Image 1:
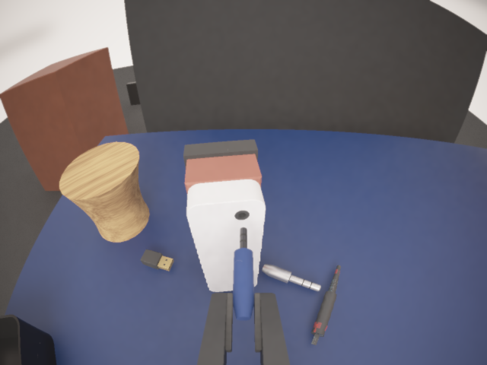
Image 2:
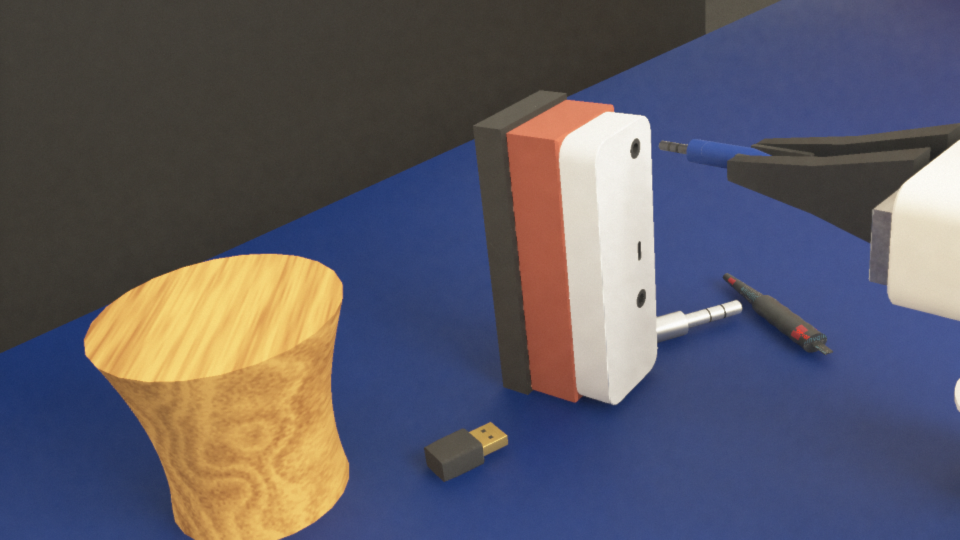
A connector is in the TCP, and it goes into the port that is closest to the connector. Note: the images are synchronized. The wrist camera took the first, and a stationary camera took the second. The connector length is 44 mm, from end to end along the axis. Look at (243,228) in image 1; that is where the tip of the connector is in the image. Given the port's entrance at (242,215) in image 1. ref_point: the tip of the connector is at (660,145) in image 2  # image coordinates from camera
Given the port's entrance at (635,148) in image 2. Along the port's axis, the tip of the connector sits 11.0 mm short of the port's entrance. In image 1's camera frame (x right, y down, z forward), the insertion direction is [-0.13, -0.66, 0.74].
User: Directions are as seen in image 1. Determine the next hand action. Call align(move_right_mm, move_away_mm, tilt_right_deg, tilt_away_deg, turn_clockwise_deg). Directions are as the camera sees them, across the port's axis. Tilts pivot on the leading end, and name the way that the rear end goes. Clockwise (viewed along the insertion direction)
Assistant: align(0.4, 3.1, 7, 2, 0)
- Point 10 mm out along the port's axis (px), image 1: (244,230)
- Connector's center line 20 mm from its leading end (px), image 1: (243,264)
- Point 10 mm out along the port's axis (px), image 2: (659,151)
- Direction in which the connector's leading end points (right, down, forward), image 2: [-0.71, -0.23, 0.67]
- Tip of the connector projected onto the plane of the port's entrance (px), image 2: (634,141)
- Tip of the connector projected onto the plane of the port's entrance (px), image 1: (240,211)
